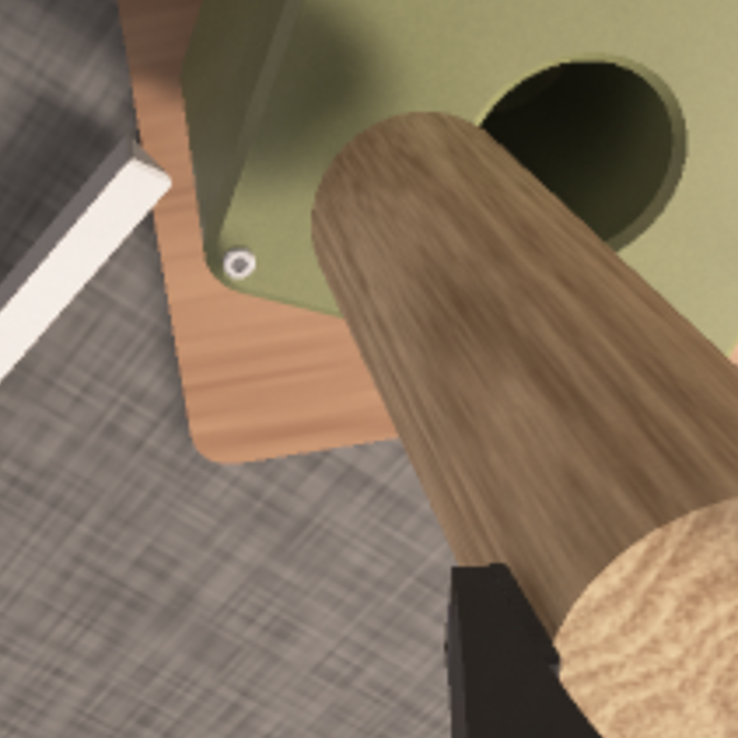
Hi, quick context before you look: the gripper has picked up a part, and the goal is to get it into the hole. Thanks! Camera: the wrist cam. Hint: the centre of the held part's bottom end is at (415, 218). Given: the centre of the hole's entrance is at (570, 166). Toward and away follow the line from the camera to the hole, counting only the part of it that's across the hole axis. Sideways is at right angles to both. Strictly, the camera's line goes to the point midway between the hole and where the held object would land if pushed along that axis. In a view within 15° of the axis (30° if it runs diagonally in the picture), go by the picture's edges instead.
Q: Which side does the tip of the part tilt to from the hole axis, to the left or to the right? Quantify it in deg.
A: 5° left

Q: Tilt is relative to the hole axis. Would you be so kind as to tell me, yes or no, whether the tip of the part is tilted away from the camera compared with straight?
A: Yes
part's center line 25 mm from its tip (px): (452, 271)
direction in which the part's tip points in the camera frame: [0.01, -0.47, 0.88]
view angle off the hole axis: 28°
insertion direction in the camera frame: [0.00, -0.64, 0.77]
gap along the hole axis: 14.5 mm
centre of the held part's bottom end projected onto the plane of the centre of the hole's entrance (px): (398, 172)
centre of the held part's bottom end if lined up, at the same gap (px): (596, 212)
